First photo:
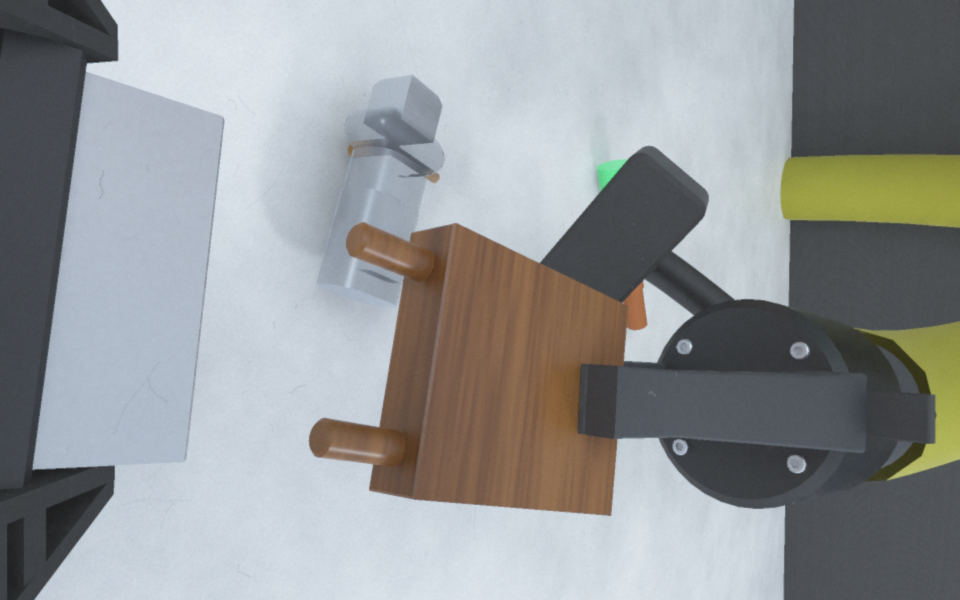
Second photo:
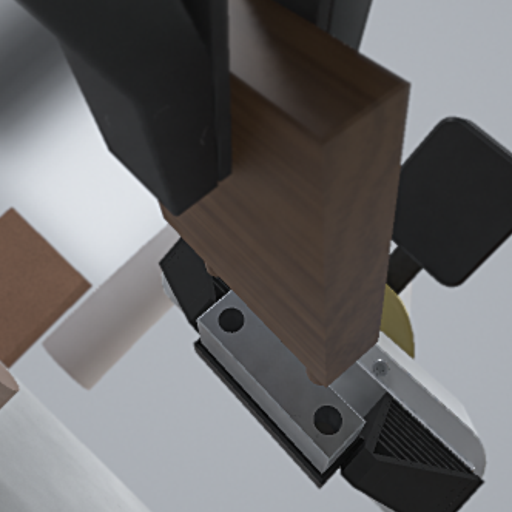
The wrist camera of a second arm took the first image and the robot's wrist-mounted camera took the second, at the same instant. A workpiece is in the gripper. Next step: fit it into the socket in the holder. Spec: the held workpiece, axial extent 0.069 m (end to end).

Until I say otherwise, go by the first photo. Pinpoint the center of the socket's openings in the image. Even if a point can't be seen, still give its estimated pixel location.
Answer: (187,286)
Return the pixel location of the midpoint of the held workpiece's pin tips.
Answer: (336,333)
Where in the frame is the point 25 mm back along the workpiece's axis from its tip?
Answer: (455,367)
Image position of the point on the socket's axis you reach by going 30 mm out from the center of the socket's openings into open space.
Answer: (378,312)
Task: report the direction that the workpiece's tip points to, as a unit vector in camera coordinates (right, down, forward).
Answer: [-0.68, -0.26, -0.69]
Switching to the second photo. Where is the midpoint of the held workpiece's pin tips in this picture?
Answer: (267,315)
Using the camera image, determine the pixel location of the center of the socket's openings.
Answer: (277,367)
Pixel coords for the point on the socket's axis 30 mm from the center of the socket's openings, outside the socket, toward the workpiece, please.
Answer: (282,316)
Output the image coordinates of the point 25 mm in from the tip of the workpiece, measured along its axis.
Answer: (255,241)
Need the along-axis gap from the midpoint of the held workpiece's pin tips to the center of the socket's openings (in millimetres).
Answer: 22.4
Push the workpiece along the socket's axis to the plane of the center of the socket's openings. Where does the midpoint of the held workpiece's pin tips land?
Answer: (265,353)
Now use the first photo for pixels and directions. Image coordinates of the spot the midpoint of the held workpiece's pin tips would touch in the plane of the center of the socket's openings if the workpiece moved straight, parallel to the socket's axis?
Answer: (184,318)
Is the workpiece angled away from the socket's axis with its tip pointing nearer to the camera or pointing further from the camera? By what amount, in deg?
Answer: 1 deg further
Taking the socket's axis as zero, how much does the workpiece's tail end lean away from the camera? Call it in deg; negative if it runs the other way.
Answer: -1
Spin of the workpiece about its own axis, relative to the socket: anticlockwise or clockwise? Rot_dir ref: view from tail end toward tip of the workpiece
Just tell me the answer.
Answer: Clockwise
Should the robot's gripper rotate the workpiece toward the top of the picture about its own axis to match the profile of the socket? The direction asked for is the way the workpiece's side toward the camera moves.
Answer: No
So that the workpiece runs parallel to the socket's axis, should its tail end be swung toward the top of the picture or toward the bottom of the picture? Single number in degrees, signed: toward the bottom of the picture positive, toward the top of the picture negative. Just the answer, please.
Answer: -8
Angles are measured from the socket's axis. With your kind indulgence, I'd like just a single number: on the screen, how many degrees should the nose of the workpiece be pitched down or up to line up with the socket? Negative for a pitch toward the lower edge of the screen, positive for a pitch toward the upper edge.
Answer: -8°
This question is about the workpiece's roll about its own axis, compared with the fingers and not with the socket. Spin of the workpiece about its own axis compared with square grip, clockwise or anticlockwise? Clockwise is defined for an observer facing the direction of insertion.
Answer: Clockwise
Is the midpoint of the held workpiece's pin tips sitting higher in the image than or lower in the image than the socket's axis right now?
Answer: Lower
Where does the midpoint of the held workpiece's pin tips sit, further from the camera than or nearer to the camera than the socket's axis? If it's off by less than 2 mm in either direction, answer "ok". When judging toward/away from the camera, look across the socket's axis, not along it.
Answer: ok
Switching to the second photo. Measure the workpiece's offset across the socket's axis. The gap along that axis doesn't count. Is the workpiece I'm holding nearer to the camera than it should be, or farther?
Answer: It's farther than it should be.
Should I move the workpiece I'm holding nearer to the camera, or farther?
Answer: I should move it nearer.
